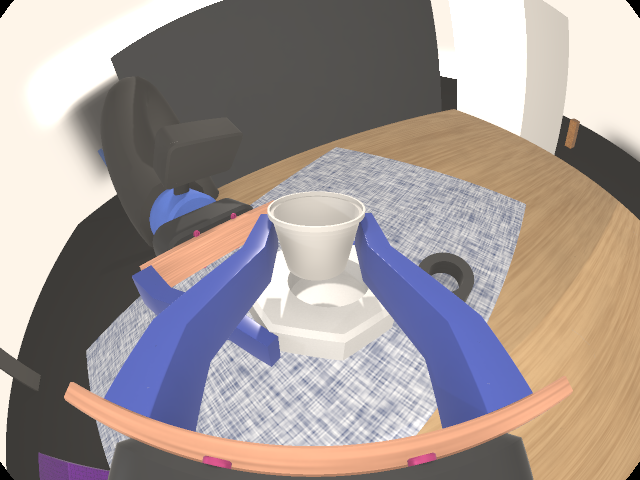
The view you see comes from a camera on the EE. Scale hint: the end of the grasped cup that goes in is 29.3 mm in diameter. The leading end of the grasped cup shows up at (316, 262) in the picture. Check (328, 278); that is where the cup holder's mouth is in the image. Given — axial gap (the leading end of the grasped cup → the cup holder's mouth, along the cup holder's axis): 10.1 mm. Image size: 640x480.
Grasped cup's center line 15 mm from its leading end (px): (316, 235)
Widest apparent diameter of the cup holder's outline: 82 px
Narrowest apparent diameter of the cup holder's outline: 51 px
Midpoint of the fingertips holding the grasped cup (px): (316, 229)
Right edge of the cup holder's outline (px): (369, 278)
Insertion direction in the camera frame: [0.00, 0.88, 0.48]
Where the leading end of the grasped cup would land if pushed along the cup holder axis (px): (316, 278)
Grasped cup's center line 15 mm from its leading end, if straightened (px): (316, 235)

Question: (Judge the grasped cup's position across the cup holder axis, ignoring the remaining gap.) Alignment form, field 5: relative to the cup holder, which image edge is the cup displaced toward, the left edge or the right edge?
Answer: Left edge
